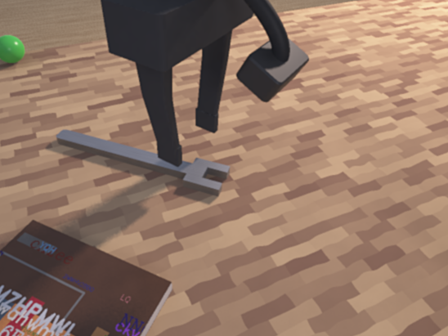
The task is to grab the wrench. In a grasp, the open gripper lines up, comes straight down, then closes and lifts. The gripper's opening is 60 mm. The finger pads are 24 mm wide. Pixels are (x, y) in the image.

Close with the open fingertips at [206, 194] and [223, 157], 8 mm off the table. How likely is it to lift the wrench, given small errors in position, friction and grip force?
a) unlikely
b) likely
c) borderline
c
